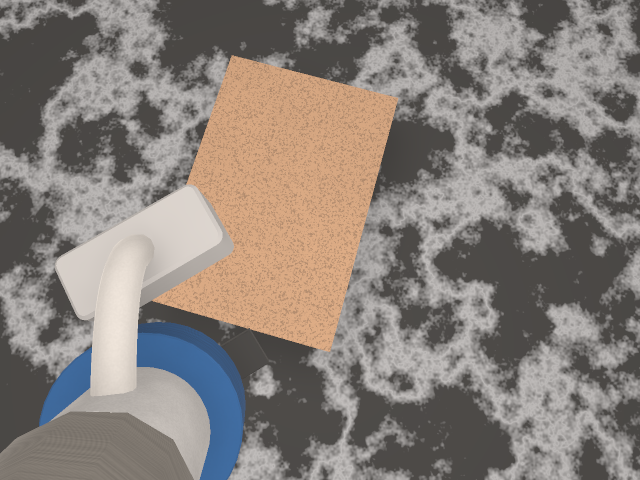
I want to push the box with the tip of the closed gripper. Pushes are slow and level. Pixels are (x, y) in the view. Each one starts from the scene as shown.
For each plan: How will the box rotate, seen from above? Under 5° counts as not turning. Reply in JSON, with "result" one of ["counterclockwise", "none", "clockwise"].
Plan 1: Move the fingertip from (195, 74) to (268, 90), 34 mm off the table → {"result": "clockwise"}
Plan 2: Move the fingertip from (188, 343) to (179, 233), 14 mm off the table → {"result": "clockwise"}
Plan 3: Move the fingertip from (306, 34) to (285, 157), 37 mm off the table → {"result": "none"}
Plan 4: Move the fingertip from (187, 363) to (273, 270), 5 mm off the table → {"result": "counterclockwise"}
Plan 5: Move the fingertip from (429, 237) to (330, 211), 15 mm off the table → {"result": "none"}
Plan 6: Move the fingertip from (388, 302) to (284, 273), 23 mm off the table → {"result": "clockwise"}
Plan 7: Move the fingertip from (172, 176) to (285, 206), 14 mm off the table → {"result": "none"}
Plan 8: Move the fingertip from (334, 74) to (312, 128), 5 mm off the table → {"result": "none"}
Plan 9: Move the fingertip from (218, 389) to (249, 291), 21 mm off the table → {"result": "none"}
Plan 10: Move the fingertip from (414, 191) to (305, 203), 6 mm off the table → {"result": "none"}
